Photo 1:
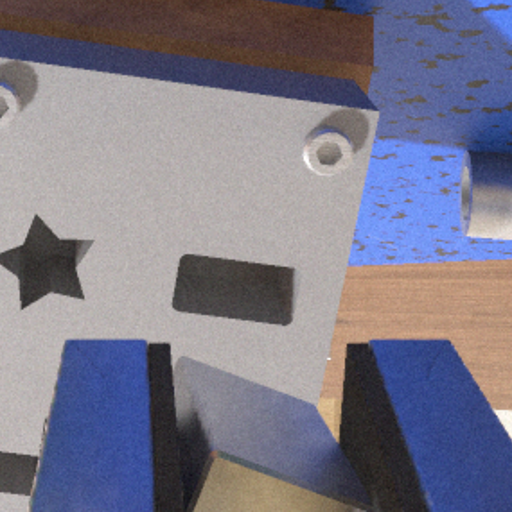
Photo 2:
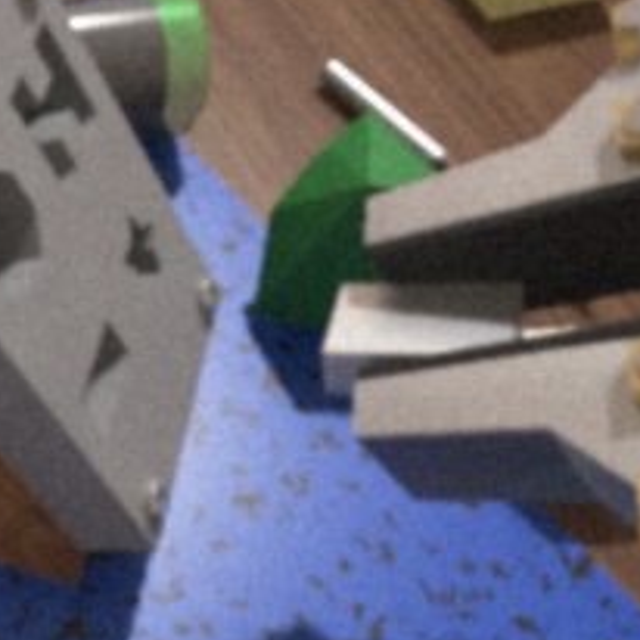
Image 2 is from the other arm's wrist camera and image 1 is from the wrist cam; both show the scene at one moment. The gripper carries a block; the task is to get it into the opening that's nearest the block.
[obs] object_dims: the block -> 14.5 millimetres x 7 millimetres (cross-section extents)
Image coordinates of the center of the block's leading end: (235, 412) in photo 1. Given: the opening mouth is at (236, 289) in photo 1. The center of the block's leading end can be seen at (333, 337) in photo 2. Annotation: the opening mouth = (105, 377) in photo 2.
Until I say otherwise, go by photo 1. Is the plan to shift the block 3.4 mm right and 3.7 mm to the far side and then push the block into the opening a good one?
Not yet. Swing the block's rear end 5° left and 9° to the far side, pivoting on its leading end. Roll it 13° counterclockwise, as seen from its rear end. Then make that move, and slide it straight in.
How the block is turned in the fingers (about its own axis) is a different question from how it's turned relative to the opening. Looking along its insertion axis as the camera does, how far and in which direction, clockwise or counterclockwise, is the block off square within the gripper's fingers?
It's 22° clockwise off square in the fingers.
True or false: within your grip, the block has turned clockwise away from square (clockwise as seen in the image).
True
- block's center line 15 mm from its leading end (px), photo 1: (267, 488)
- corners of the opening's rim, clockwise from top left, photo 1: (180, 252), (303, 269), (291, 326), (170, 310)
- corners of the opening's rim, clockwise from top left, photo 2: (107, 317), (129, 352), (104, 437), (80, 404)
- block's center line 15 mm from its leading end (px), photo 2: (466, 339)
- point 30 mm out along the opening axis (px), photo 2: (323, 355)
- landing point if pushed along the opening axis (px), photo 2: (119, 360)
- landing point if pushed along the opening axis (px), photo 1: (202, 269)
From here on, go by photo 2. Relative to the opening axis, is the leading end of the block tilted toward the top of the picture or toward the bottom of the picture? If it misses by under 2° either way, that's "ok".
up
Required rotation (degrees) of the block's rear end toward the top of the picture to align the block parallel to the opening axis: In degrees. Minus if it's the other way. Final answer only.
+7
